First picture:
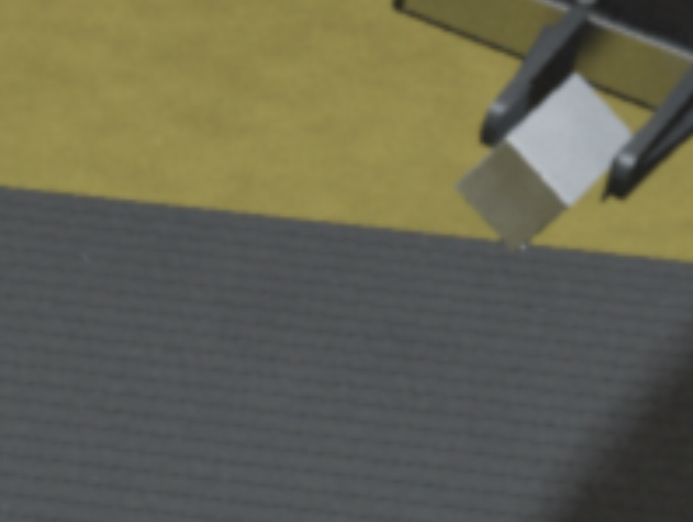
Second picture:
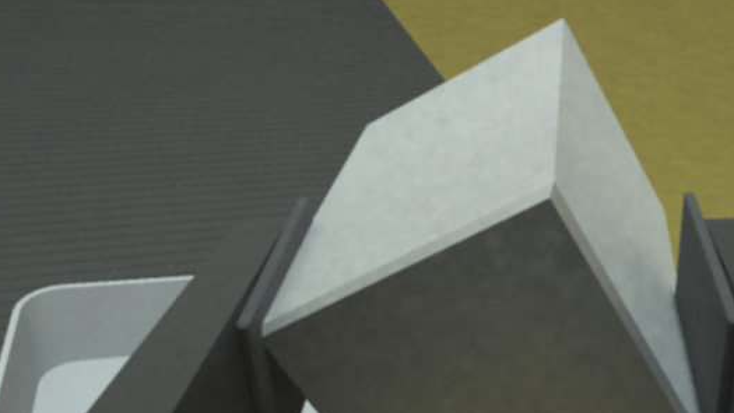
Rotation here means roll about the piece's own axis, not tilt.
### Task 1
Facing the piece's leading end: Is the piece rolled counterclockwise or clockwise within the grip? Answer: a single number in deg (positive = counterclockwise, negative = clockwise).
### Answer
-28.5
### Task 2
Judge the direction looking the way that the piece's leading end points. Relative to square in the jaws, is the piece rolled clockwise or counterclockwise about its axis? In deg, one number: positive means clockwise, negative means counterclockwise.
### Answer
-28.5
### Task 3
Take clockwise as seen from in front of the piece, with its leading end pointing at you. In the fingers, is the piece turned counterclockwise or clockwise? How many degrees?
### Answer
Clockwise, 28.5 degrees
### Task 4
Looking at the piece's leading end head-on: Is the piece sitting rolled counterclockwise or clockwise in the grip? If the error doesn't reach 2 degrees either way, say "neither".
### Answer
Clockwise
